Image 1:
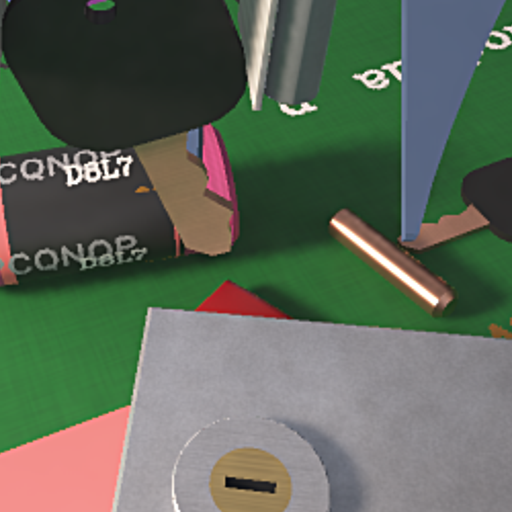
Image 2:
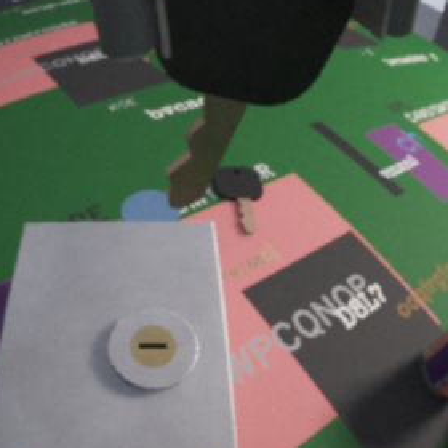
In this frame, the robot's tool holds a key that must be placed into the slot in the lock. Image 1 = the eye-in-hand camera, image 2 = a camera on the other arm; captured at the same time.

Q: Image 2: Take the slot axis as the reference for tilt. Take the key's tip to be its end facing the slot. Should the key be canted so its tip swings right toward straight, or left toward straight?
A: Right
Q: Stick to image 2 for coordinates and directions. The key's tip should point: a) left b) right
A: b
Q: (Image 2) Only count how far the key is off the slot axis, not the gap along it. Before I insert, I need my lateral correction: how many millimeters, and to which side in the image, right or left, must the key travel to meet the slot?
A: 3.5 mm, left
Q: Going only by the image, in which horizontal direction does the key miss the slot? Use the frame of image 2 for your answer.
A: Rightward
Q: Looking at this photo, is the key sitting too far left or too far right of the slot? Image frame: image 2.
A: It's sitting too far right.
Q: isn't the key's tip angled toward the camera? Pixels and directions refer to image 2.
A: yes
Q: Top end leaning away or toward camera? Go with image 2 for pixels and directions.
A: away
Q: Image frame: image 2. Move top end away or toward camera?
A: toward
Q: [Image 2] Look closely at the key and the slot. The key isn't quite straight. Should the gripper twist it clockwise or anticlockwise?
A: clockwise
